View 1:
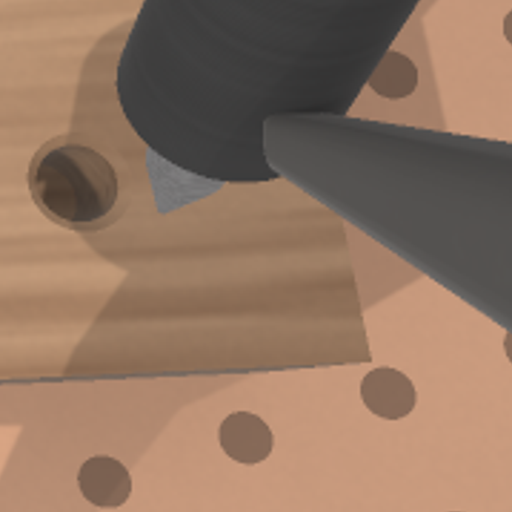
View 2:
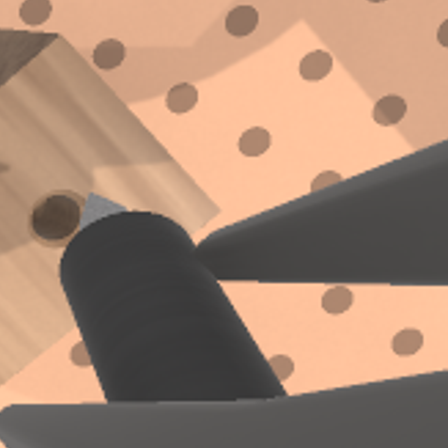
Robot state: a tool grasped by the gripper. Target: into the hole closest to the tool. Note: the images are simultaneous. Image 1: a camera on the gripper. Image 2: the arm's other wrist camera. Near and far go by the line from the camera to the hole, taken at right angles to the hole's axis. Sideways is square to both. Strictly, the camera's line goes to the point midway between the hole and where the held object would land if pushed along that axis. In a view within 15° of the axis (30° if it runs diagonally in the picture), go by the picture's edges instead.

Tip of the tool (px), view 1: (162, 208)
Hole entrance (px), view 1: (80, 182)
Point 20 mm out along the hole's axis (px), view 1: (166, 145)
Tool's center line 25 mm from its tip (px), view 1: (247, 48)
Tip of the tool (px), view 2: (91, 195)
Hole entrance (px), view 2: (58, 218)
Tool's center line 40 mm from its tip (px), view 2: (175, 365)
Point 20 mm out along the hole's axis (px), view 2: (132, 251)
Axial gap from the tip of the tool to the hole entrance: 8.0 mm
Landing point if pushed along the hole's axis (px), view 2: (64, 185)
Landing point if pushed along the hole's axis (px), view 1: (128, 220)
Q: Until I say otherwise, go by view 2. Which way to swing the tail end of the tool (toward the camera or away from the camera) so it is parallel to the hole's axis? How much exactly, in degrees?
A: Away, 4 degrees
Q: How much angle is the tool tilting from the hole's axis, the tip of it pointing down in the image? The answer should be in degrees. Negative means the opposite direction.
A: -17
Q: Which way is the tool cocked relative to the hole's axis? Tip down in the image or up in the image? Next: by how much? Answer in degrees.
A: Up, 17 degrees
